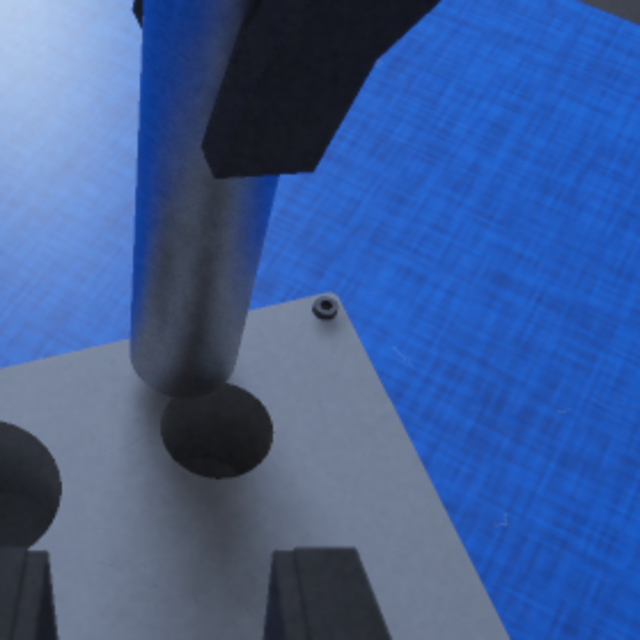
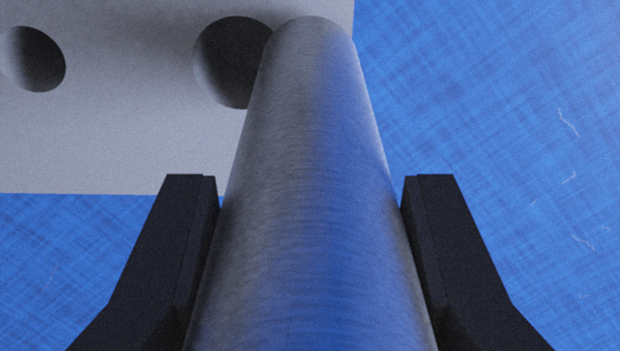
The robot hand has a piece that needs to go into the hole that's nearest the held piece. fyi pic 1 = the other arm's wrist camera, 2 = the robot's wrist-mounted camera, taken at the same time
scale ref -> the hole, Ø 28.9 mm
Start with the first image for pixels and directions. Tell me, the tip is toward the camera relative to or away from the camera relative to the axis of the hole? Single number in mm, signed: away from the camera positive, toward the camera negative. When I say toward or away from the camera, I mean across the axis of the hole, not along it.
17.5

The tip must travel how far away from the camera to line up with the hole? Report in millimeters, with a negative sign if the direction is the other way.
-17.5

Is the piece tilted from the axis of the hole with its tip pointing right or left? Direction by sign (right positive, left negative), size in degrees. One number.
-1

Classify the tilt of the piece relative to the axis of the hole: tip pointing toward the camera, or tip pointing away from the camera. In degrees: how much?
1 deg away
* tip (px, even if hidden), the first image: (182, 356)
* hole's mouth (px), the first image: (217, 428)
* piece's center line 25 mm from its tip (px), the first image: (191, 293)
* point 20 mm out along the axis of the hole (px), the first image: (226, 383)
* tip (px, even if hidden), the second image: (310, 62)
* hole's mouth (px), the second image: (240, 64)
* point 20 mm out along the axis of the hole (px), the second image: (232, 88)
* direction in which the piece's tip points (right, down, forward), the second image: [0.00, -0.50, 0.87]
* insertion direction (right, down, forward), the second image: [-0.02, -0.50, 0.87]
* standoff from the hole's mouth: 4.0 mm
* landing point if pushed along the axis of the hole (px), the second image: (309, 58)
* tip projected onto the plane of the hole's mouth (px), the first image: (181, 366)

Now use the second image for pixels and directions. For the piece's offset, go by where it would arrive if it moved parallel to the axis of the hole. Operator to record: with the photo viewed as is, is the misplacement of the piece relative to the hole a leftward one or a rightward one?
Rightward

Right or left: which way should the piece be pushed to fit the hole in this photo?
It should be pushed to the left.
